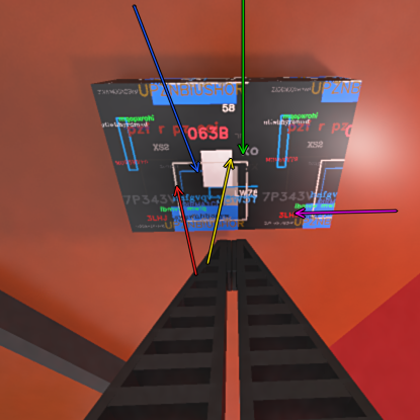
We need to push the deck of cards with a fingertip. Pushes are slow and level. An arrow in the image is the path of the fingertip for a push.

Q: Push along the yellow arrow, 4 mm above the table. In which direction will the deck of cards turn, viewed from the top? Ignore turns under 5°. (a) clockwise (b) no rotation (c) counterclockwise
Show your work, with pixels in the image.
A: The push goes from (207, 263) to (230, 159).
In the image, it goes mostly up.
The center of mass is at (230, 158). Projected to the push's height, it's at (230, 153).
The push's line passes through the center of mass.
Pushing up, through the center of mass, slides it with almost no turn.
Answer: b
